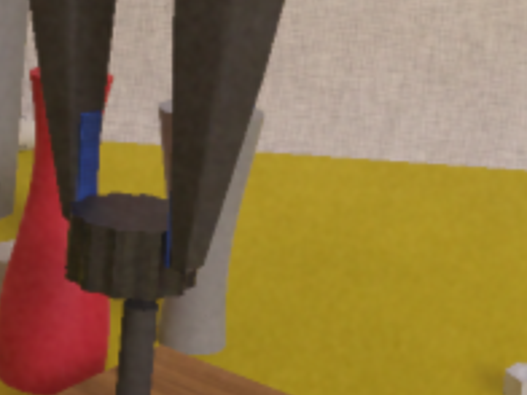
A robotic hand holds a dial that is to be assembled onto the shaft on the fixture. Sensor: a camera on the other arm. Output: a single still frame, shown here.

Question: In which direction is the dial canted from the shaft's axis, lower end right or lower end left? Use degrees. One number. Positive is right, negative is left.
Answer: 0
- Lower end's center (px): [130, 276]
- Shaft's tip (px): [140, 304]
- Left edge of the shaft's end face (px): [122, 302]
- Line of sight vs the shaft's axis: 69 degrees
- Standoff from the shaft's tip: 7.6 mm
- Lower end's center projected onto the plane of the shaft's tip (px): [127, 305]
